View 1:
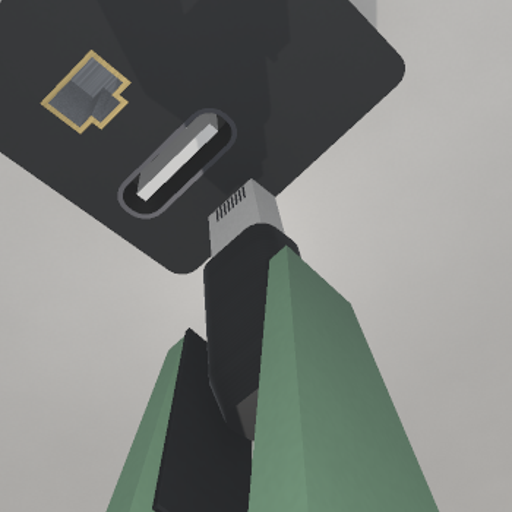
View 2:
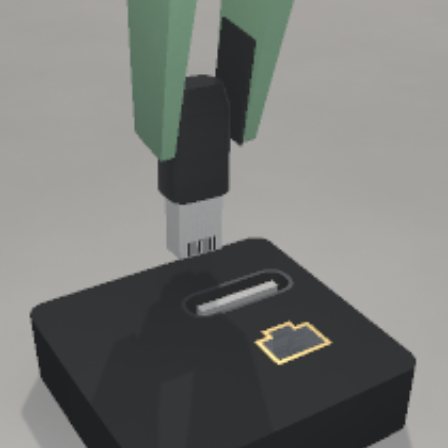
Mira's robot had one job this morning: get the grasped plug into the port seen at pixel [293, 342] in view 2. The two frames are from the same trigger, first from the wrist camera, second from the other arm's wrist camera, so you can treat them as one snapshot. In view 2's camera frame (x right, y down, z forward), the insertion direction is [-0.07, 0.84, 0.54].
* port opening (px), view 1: (85, 92)
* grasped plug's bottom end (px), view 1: (241, 206)
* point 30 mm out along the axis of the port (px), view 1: (44, 174)
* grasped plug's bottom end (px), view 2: (194, 249)
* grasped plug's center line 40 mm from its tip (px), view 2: (193, 88)
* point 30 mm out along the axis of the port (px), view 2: (300, 222)
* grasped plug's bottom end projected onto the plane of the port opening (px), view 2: (194, 272)
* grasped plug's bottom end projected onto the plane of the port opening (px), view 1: (238, 187)

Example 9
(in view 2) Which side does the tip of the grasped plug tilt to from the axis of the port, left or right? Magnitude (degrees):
0°

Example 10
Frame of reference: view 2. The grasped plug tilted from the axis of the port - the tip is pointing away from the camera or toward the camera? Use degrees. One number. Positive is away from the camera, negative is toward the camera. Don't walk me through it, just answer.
-4

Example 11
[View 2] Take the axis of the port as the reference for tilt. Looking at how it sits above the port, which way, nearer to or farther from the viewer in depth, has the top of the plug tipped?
Away from the viewer

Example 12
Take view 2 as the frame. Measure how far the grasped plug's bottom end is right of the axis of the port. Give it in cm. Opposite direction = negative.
-2.30

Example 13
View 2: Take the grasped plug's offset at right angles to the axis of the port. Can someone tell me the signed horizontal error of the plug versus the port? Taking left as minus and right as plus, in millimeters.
-23.0 mm

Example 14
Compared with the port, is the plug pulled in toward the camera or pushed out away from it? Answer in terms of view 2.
Pushed out

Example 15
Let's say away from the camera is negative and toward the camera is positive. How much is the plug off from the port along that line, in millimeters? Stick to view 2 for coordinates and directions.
-27.4 mm

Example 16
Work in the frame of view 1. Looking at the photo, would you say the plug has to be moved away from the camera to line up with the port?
No

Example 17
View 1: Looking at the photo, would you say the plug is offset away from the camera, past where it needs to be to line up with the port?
Yes
